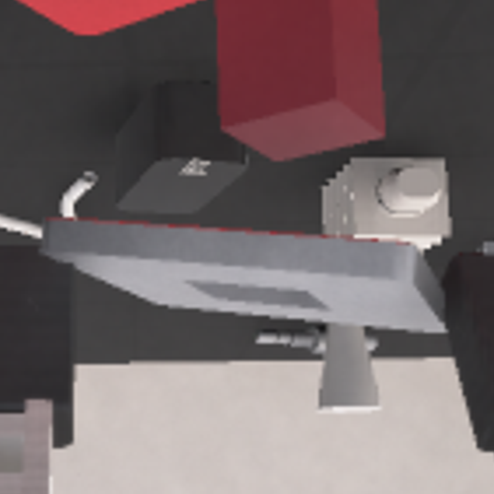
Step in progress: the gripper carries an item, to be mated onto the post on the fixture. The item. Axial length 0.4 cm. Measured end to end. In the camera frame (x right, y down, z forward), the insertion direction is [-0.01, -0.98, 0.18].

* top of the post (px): (304, 133)
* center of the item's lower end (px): (262, 263)
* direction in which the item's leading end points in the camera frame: [0.15, -0.99, 0.08]
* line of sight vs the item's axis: 81 degrees
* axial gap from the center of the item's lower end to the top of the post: 15.3 mm
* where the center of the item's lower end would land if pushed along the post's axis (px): (257, 148)
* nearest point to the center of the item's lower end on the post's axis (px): (310, 252)
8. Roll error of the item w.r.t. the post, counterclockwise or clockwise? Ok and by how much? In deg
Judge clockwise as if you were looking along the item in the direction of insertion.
13 degrees clockwise
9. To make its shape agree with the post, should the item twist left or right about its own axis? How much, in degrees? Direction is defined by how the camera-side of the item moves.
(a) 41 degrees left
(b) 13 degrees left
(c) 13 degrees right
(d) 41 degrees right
b
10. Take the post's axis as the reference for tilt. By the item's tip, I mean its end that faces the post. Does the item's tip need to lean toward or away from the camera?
It needs to lean away from the camera.
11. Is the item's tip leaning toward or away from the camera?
It's leaning toward the camera.
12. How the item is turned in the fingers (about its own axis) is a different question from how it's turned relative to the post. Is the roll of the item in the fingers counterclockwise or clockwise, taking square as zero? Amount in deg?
25 degrees counterclockwise
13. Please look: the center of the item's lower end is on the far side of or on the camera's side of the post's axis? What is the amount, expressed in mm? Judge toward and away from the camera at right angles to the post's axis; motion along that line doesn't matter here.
4.4 mm to the far side
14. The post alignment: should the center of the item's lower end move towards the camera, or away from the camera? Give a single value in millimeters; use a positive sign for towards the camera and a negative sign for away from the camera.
4.4
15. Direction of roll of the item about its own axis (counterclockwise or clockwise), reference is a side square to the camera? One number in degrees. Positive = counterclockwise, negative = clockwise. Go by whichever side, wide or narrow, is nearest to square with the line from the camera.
16
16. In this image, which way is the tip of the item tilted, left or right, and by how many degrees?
Right, 10 degrees
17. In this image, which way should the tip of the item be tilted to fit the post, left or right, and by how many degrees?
Left, 10 degrees
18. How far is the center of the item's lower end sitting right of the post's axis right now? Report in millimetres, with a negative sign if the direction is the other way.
-5.9
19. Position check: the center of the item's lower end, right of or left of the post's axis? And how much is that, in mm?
5.9 mm left
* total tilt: 11 degrees
